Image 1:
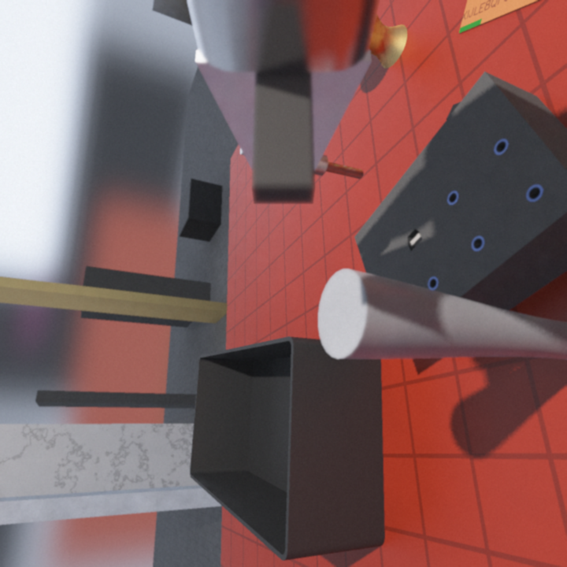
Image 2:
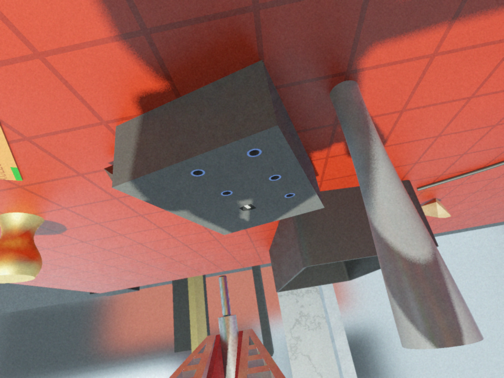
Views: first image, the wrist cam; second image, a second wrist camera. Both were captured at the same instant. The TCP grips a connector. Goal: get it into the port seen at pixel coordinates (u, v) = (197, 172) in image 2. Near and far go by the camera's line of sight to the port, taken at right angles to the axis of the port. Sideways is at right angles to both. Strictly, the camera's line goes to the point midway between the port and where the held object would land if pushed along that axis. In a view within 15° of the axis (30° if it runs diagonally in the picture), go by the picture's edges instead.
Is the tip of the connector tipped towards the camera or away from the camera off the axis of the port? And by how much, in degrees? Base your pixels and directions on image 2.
4° towards
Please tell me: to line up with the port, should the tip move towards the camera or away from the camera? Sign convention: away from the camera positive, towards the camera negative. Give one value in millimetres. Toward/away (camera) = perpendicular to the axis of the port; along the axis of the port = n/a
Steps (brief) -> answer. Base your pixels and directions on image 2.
Image 2: tip at (222, 275), port at (197, 172)
Image 1: tip at (361, 174), port at (501, 146)
Let g be the gap along the axis, d the offset away from image 2's camera, and s the offset to the right in image 2
s ≈ 6.5 mm
In image 2 it looks 50.5 mm out along the axis: 0.87 g + 0.49 d - 0.01 s = 50.5
In image 1 it looks 28.4 mm across the axis (down is positive): 0.64 d + 0.77 s = 28.4
Solving: g = 37.5 mm, d = 36.6 mm
Final answer: -36.6
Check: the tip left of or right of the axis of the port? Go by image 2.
right
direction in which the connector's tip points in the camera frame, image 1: [0.93, 0.11, 0.35]
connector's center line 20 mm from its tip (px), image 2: (227, 320)
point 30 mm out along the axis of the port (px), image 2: (203, 242)
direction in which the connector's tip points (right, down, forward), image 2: [-0.16, -0.92, 0.36]
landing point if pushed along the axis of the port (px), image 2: (214, 204)
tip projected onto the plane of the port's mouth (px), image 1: (430, 194)
